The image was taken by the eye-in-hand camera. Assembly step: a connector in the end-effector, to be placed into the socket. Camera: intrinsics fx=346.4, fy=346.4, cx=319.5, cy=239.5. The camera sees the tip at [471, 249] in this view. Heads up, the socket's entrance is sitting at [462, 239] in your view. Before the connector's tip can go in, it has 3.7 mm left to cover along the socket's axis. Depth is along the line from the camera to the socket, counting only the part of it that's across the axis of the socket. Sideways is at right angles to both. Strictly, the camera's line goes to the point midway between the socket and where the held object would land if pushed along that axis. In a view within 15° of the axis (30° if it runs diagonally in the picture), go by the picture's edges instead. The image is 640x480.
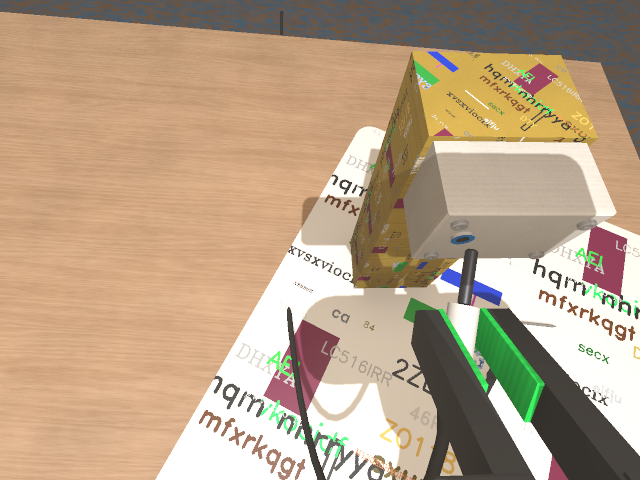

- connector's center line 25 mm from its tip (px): [460, 327]
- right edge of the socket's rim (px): [469, 238]
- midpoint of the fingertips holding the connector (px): [457, 324]
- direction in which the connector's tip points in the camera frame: [0.21, -0.97, 0.15]
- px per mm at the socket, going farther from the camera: 1.1
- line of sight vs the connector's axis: 79 degrees
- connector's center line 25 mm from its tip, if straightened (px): [489, 328]
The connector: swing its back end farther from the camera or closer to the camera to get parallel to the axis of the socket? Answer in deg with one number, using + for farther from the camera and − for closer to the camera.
-8
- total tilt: 21 degrees
